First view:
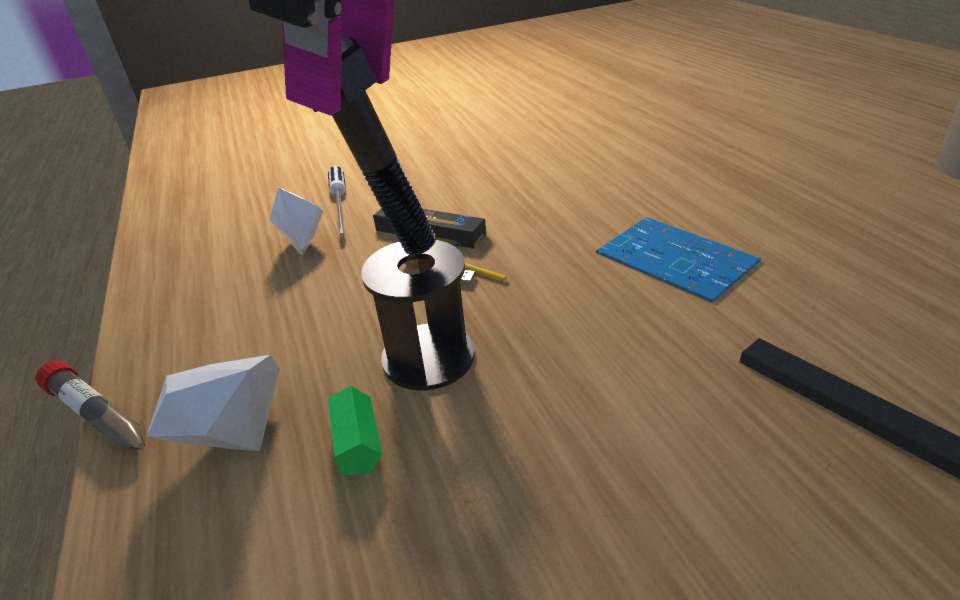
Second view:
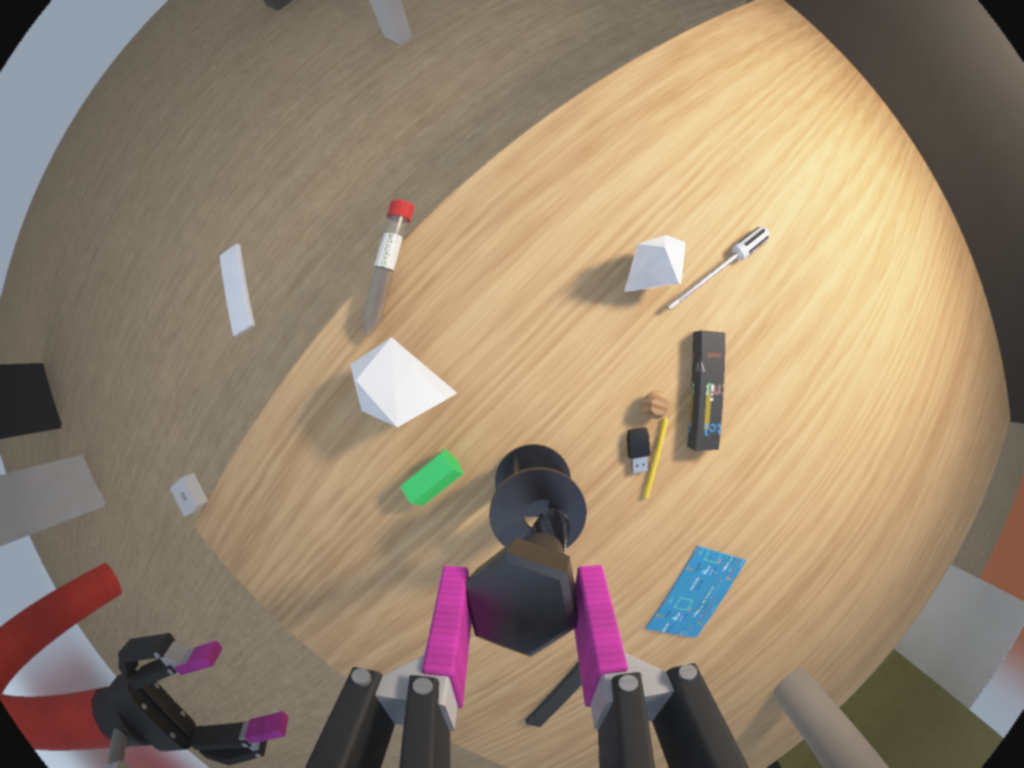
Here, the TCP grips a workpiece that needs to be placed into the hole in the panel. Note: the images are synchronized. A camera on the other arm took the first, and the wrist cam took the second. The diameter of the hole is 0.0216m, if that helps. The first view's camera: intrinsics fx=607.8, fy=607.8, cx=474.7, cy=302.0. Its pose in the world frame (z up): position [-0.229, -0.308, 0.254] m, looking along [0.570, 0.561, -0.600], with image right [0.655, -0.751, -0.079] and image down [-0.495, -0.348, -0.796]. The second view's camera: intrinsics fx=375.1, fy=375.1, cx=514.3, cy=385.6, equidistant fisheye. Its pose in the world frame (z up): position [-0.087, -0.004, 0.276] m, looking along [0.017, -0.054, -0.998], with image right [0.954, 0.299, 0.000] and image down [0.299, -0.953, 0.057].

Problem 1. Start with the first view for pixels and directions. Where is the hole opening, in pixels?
(416, 263)

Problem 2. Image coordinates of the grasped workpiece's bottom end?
(420, 244)

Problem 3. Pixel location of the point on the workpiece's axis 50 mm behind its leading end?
(382, 169)

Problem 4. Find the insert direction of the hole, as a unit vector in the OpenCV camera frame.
[0.08, 0.80, 0.60]

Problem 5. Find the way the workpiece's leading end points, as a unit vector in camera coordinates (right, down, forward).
[0.33, 0.69, 0.64]

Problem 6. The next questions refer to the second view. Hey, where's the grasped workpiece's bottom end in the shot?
(552, 525)

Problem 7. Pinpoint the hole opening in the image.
(542, 516)

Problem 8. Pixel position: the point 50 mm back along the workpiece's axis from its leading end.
(542, 550)

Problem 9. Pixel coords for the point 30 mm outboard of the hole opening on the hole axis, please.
(546, 539)

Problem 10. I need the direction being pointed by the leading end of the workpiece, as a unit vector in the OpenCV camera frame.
[0.19, 0.14, 0.97]

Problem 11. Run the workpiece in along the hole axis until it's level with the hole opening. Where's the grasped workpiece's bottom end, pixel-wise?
(551, 518)

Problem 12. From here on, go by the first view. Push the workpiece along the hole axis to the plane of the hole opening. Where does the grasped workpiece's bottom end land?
(422, 259)

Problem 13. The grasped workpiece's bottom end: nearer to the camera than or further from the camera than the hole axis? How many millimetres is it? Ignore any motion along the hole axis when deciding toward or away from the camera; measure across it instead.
Further, 3.5 mm

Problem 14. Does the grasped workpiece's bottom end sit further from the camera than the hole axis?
Yes

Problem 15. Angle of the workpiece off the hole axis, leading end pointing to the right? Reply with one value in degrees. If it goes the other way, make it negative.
15

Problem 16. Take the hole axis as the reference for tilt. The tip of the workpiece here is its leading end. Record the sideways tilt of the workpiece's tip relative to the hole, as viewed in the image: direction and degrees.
Right, 15°

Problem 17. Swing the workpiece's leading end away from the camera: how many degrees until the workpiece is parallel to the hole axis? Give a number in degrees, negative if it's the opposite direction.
-3
